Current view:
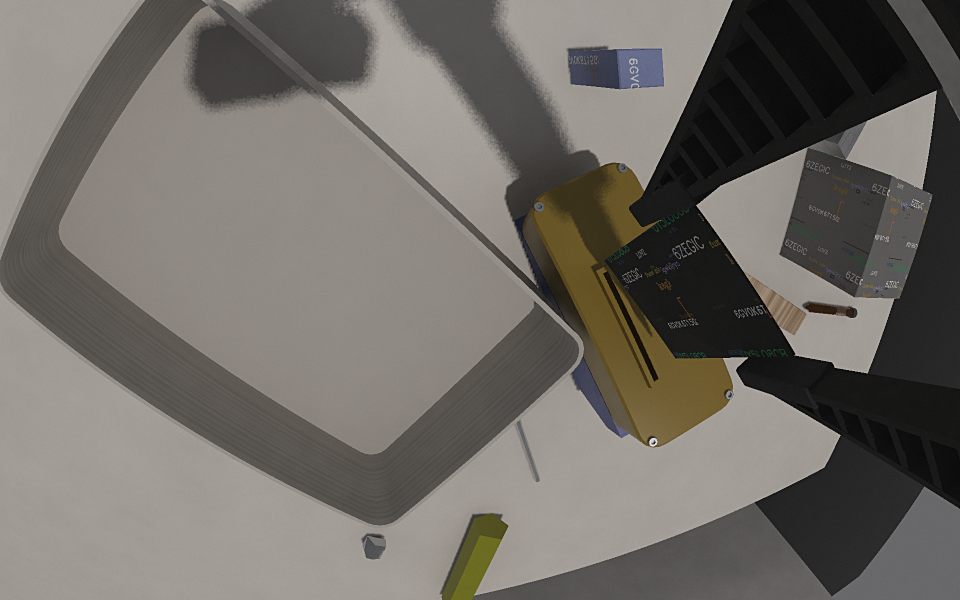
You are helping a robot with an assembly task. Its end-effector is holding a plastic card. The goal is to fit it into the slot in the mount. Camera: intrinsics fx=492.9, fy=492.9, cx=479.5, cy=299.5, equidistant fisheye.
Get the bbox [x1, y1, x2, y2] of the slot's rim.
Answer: [603, 271, 658, 381]
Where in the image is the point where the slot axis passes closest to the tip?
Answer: (640, 327)
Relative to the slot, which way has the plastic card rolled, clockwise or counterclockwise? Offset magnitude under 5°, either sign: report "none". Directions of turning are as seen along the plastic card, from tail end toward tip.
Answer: counterclockwise
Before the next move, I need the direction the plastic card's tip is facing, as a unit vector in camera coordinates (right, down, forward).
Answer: [-0.03, 0.12, 0.99]
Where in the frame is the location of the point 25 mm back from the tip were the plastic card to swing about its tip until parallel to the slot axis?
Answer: (662, 307)
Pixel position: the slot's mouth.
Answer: (632, 326)
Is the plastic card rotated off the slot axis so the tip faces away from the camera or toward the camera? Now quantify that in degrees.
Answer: 1° toward
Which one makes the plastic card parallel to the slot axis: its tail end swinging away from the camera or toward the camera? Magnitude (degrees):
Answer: 1° toward
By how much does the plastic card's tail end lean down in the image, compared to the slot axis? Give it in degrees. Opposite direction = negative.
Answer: -4
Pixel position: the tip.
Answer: (641, 309)
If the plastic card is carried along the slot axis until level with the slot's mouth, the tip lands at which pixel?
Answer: (633, 310)
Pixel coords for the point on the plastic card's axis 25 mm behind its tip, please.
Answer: (663, 303)
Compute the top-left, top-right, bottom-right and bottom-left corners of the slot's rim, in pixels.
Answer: (603, 273), (608, 271), (658, 378), (654, 381)
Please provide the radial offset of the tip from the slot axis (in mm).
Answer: 7.7
